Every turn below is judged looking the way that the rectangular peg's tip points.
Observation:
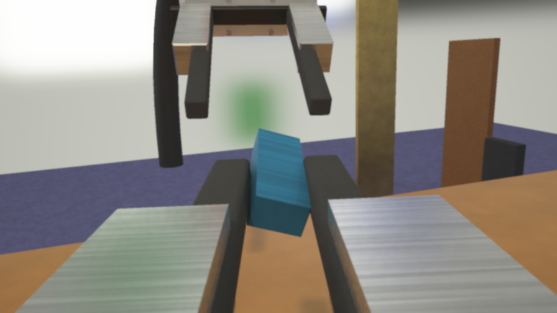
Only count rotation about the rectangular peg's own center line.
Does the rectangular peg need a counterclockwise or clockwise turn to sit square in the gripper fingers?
Counterclockwise
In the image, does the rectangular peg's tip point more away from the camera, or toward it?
Away
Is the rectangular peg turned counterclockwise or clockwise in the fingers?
Clockwise
